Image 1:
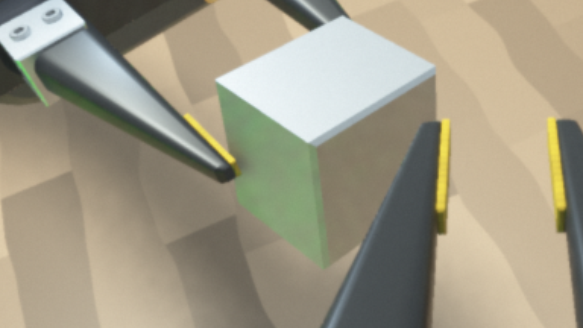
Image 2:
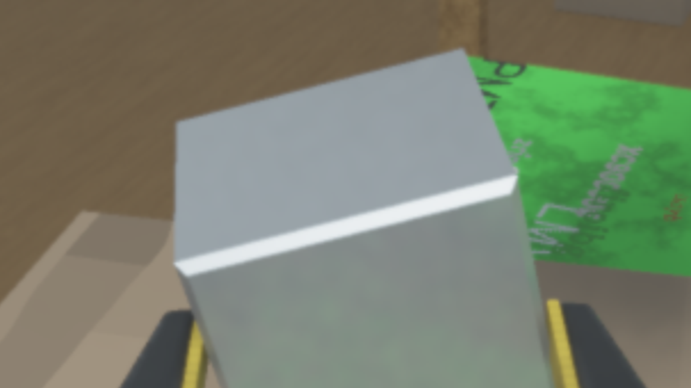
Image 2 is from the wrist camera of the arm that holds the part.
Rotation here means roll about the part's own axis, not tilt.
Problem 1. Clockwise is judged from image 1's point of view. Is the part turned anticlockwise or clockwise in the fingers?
clockwise
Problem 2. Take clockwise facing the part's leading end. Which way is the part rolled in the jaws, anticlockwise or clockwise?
clockwise
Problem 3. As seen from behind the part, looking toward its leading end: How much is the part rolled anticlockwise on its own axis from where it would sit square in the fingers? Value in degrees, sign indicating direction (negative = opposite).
12
